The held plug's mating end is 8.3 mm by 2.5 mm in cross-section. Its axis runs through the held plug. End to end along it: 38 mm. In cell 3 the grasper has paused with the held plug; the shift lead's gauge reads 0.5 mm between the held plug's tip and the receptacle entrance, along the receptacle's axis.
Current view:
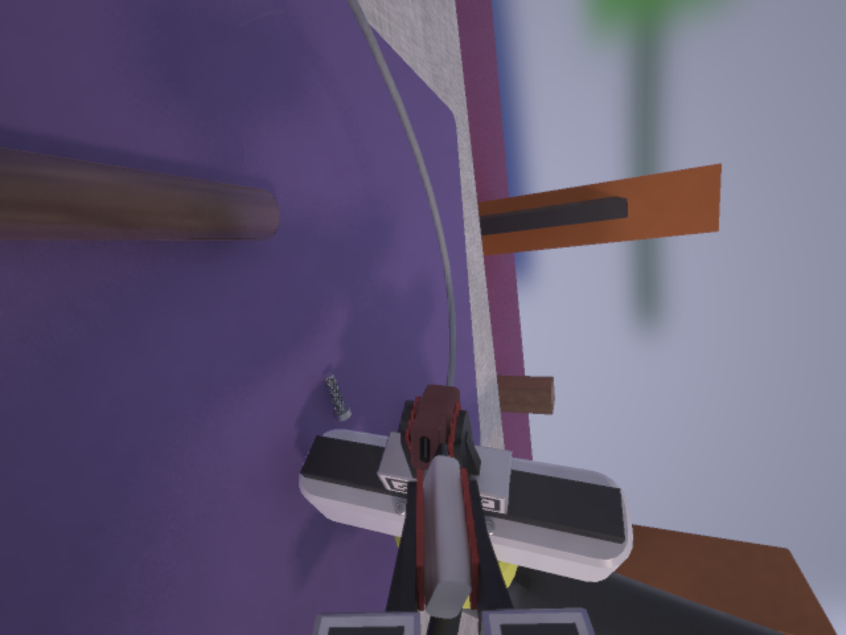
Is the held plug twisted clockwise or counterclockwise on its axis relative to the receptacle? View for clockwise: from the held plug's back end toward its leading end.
Clockwise
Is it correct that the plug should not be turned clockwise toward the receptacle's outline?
Yes
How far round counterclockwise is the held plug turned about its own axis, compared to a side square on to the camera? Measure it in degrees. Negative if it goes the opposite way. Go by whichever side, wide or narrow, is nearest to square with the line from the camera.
-20
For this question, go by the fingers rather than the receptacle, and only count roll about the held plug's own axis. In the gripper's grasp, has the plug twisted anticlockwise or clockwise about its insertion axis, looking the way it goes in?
Clockwise
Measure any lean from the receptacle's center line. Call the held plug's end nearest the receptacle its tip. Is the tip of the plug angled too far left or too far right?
Too far left
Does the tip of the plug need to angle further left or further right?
Further right
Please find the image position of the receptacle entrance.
(424, 449)
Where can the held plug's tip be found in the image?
(439, 453)
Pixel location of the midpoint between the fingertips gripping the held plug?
(441, 489)
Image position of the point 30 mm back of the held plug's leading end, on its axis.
(445, 559)
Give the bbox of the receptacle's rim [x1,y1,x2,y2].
[419, 436, 430, 463]
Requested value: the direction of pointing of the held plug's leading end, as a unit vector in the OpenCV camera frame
[0.00, -0.40, 0.91]
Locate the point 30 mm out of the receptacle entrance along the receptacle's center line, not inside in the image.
(386, 537)
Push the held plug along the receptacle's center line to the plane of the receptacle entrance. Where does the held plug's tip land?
(439, 452)
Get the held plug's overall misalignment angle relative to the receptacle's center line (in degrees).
17°
